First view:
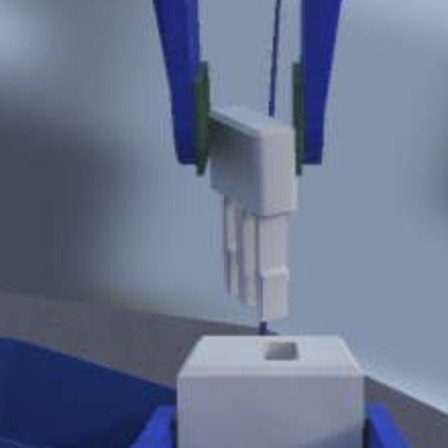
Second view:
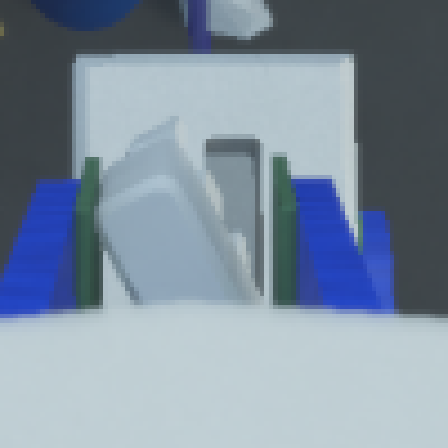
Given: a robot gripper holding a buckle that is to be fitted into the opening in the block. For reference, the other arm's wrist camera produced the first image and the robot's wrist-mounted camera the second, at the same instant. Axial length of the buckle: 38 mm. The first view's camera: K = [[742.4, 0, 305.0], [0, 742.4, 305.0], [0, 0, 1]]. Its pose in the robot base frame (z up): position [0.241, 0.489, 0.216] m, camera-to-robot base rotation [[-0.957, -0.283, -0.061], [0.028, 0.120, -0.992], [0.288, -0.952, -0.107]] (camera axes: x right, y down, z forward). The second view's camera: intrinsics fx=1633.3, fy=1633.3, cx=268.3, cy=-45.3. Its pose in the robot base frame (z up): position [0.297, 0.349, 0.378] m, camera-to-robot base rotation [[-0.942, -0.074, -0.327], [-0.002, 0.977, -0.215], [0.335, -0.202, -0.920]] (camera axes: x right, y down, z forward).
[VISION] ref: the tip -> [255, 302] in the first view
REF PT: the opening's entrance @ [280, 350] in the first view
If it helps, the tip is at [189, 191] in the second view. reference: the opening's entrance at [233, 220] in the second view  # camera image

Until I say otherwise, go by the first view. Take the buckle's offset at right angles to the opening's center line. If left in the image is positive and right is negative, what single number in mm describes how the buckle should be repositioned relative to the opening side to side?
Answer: -5.2 mm
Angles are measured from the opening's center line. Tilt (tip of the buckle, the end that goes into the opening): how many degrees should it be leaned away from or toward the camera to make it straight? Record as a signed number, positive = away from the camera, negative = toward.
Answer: -19°
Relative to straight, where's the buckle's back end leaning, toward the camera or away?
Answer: It's leaning toward the camera.
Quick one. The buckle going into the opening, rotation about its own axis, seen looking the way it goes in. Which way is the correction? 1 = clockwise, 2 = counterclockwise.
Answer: 1
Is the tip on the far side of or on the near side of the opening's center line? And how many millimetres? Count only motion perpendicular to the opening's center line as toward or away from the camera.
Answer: 2.8 mm to the far side
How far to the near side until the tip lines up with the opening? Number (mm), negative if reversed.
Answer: 2.8
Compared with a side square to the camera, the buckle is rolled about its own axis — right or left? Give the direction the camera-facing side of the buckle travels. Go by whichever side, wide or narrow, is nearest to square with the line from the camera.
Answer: right
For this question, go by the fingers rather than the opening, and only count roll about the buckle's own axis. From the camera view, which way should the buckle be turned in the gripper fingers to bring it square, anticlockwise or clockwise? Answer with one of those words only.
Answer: clockwise
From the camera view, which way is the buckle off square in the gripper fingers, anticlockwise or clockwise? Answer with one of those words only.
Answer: anticlockwise
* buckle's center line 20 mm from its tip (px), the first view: [252, 211]
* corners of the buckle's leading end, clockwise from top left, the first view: [225, 290], [250, 285], [287, 315], [260, 322]
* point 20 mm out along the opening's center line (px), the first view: [280, 253]
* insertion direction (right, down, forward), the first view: [0.00, 0.99, 0.12]
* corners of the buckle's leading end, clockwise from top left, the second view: [132, 138], [179, 114], [247, 244], [200, 267]
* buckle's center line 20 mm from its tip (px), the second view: [187, 242]
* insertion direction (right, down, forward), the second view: [-0.05, 0.22, 0.98]
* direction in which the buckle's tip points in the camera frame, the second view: [-0.04, -0.12, 0.99]
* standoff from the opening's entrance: 9.6 mm
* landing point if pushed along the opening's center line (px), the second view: [189, 197]
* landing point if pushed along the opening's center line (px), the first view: [255, 348]
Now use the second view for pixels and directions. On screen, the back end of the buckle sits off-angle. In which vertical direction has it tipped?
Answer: Down
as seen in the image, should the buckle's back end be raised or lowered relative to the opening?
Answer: it should be raised.
